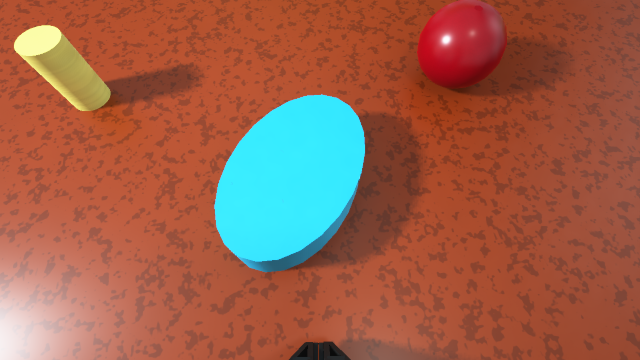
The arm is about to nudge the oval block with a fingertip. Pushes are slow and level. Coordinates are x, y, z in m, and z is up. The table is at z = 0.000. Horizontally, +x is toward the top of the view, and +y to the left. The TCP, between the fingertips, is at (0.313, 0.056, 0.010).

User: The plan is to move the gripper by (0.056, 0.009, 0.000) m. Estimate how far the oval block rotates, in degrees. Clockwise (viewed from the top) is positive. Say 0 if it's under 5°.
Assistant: 0

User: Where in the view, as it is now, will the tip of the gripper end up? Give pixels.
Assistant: (301, 229)

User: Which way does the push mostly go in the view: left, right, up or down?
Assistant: up

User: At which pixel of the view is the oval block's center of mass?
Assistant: (295, 178)

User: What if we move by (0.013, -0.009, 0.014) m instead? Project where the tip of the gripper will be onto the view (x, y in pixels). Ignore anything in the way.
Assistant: (340, 316)
